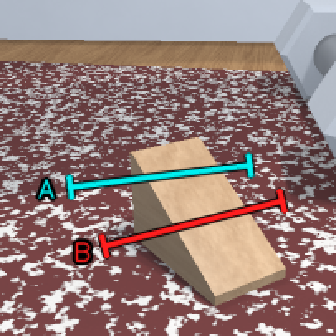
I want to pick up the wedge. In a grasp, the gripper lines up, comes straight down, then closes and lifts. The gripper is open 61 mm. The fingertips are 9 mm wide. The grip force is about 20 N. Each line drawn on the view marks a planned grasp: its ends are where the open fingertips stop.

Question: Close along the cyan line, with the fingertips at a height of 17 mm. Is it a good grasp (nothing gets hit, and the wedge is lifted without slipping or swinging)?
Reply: No.
